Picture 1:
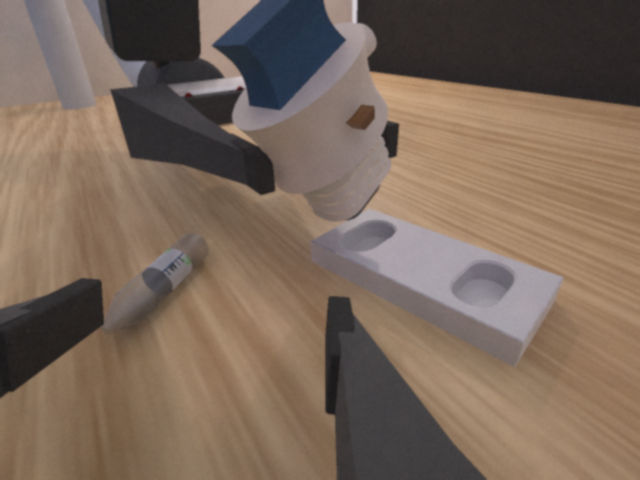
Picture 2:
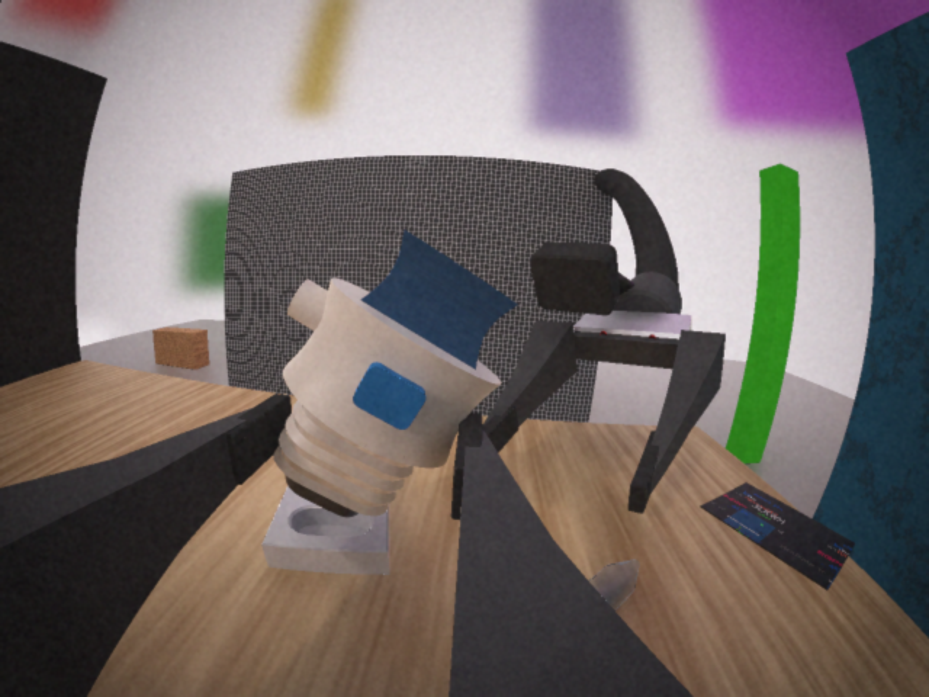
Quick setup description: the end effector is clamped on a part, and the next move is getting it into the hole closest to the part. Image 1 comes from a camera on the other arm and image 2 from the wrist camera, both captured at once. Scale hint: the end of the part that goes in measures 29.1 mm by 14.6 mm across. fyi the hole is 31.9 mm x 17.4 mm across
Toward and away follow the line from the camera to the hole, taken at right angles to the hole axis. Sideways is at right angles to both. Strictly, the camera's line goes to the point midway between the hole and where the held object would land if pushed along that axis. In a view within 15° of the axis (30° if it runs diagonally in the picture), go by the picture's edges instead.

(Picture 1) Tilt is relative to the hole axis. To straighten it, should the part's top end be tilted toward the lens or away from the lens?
Away from the lens, 23 degrees.
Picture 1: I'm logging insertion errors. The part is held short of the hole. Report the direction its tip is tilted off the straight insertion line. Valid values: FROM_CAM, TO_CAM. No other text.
FROM_CAM
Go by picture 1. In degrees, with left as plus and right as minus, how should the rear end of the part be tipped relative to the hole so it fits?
-19°
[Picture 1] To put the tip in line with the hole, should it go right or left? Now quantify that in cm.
0.57 cm right
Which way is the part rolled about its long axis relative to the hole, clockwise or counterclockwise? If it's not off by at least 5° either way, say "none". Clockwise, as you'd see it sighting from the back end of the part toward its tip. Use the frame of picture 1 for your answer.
none
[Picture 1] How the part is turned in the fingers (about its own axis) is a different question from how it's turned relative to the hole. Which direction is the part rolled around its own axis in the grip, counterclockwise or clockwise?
Counterclockwise
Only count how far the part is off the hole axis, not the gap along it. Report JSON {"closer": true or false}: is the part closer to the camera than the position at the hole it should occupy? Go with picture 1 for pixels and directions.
{"closer": false}
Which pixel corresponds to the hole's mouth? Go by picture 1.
(368, 234)
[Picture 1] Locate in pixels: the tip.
(357, 198)
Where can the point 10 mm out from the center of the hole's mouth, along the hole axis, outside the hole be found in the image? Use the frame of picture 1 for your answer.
(369, 215)
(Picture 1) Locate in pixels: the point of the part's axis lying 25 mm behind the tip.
(339, 159)
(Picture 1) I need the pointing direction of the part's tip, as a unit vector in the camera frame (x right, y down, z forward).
[0.39, 0.57, 0.72]
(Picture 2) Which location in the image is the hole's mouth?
(330, 520)
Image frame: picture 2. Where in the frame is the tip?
(322, 493)
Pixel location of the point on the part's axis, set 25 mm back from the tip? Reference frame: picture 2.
(352, 439)
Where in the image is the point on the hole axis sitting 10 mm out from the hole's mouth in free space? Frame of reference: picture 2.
(327, 499)
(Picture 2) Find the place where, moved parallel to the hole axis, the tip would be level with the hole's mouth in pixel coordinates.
(327, 531)
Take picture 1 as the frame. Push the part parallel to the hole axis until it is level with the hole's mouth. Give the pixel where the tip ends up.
(357, 229)
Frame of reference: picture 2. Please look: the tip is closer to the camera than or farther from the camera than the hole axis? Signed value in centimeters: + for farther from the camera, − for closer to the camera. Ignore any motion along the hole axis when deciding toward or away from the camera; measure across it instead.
-0.69
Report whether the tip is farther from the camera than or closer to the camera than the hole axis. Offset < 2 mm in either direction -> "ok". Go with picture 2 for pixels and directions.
Closer
